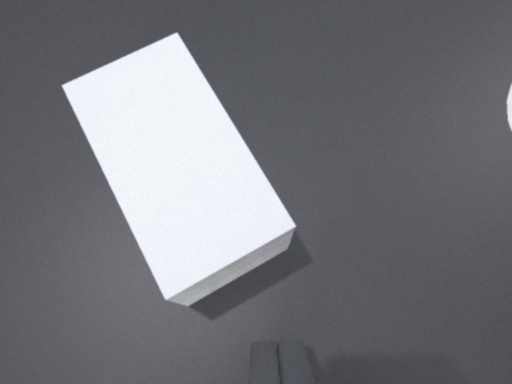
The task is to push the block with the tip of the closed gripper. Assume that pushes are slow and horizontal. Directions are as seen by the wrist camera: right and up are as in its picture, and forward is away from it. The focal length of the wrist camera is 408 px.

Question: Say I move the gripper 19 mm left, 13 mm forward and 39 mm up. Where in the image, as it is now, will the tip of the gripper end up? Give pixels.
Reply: [220, 240]

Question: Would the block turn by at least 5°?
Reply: No.
